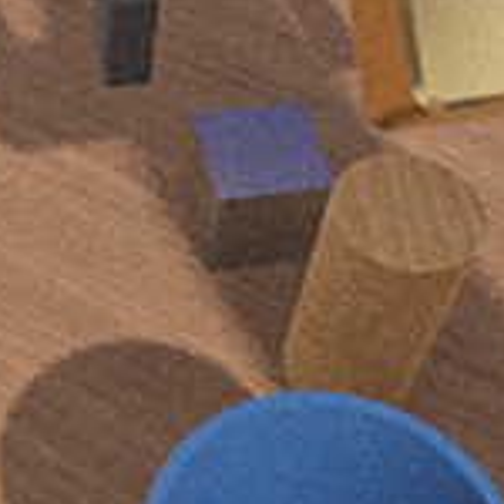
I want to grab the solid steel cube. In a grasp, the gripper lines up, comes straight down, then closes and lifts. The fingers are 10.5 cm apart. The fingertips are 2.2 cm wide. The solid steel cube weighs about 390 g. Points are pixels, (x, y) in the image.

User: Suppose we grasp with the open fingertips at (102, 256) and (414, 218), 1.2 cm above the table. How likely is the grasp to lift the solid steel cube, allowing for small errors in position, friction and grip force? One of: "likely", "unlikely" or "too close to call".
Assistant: likely
